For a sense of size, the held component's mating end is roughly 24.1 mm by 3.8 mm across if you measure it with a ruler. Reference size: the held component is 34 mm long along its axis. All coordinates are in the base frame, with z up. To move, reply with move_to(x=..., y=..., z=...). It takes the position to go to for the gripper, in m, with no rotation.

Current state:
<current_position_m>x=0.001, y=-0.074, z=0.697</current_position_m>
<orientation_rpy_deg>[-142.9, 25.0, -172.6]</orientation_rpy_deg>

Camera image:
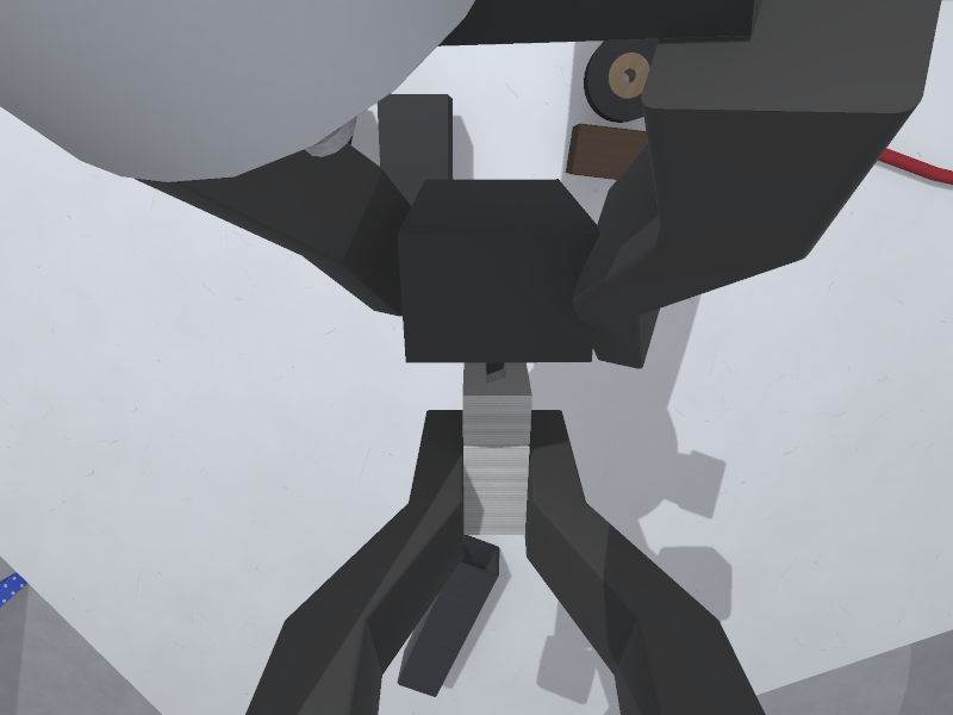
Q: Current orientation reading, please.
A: [-142.9, 25.0, -172.6]
